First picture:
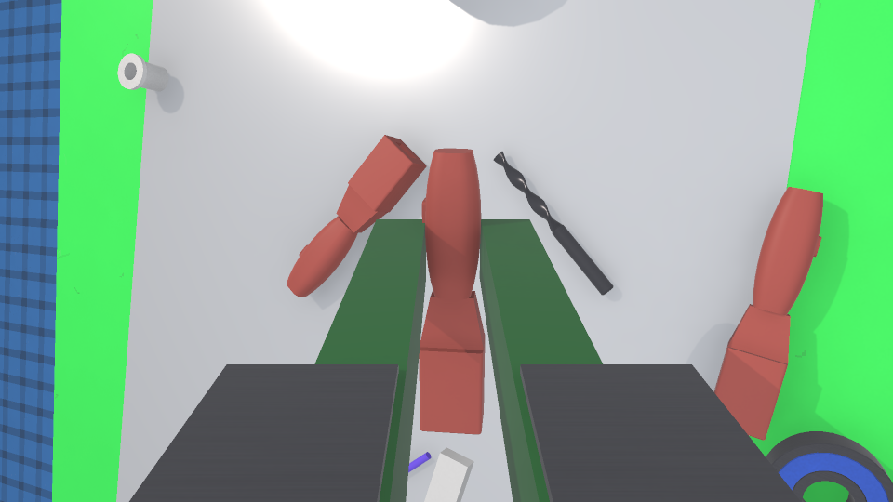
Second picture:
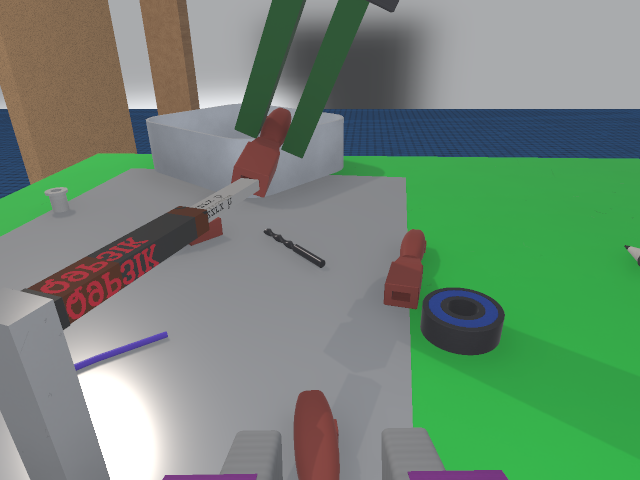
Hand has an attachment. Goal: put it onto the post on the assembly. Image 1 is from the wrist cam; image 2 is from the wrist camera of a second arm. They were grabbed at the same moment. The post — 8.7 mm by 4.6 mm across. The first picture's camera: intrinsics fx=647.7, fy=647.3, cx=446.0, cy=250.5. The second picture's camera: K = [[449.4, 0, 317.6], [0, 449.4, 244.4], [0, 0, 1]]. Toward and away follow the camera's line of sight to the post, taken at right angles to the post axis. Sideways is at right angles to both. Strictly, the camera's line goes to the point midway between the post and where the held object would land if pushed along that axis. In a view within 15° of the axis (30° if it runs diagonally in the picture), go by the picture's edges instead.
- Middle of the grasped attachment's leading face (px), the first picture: (452, 420)
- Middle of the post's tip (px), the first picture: (457, 457)
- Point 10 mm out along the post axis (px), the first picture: (467, 424)
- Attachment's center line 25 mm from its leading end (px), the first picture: (452, 338)
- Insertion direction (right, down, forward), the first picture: [-0.29, 0.94, 0.16]
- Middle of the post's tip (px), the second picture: (250, 183)
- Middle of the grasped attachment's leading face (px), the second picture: (249, 182)
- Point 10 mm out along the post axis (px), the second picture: (260, 177)
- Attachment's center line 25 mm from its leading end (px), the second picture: (262, 156)
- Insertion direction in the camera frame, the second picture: [-0.36, 0.41, -0.84]
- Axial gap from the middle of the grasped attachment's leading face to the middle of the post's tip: 8 mm
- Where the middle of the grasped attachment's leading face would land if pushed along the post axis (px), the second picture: (240, 187)
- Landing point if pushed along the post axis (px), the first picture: (444, 446)
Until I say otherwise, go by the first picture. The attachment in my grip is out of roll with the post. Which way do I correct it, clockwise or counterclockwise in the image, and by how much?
Clockwise, by 20°.
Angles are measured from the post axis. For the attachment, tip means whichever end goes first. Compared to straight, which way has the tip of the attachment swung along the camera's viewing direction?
Away from the camera
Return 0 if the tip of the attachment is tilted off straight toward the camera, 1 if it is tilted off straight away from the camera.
1
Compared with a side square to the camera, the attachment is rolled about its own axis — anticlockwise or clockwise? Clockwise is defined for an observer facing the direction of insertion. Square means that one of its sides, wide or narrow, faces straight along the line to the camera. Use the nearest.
Clockwise
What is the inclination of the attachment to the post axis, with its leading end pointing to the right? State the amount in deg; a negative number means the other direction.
15
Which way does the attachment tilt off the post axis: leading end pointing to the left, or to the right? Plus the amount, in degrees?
15 deg right
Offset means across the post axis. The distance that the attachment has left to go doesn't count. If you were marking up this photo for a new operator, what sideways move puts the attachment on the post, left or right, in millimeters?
Right, 4 mm
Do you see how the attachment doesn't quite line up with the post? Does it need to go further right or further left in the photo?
It needs to go further right.
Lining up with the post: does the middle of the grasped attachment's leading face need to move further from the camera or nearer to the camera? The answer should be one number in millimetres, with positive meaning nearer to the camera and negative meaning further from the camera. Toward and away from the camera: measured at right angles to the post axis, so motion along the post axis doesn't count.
4
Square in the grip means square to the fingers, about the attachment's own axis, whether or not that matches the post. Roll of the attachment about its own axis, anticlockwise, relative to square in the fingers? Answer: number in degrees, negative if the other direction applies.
-6
